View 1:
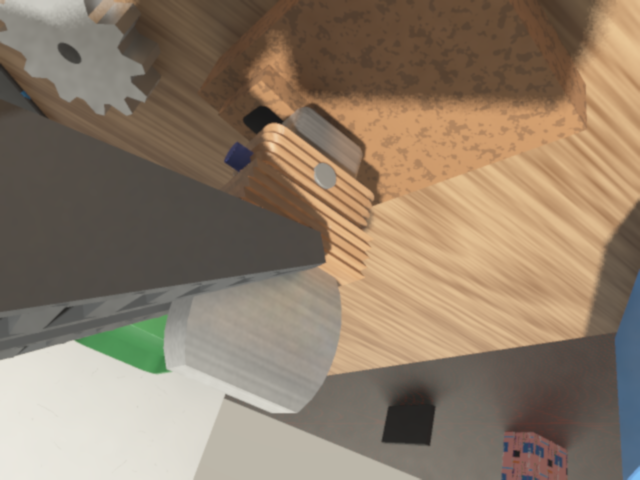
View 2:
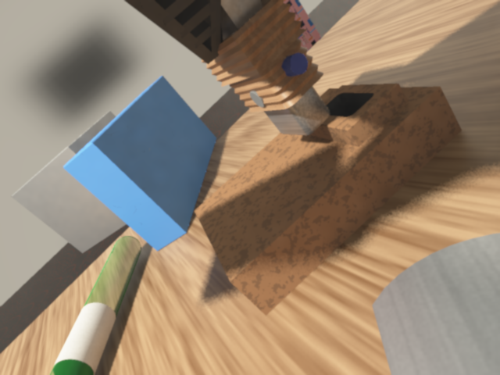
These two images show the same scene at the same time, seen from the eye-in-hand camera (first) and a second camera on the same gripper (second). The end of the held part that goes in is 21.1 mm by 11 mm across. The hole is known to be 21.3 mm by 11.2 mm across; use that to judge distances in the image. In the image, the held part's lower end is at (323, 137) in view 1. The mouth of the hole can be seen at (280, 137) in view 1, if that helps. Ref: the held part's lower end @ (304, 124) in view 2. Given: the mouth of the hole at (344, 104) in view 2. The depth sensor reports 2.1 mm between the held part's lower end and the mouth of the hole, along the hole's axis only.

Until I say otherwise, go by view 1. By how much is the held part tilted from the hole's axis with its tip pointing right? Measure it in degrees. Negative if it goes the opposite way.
-1
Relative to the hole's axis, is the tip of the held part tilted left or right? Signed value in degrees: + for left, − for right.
1
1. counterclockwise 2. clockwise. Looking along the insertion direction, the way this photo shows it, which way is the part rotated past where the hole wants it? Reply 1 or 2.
1
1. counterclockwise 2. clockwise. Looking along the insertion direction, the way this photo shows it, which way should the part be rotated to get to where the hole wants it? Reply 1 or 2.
2
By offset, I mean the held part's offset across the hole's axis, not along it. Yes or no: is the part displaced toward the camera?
Yes
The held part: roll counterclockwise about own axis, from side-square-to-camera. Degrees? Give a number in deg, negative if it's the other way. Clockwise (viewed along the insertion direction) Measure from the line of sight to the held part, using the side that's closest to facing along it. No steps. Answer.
-24
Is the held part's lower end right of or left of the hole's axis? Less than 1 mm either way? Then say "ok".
right
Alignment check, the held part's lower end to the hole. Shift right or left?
left
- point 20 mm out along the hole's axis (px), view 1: (255, 193)
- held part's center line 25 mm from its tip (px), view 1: (296, 214)
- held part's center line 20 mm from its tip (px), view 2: (269, 75)
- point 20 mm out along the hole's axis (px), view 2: (311, 52)
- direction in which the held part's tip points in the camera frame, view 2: [0.62, 0.69, 0.38]
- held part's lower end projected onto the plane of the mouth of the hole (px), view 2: (308, 128)
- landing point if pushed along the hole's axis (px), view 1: (325, 132)
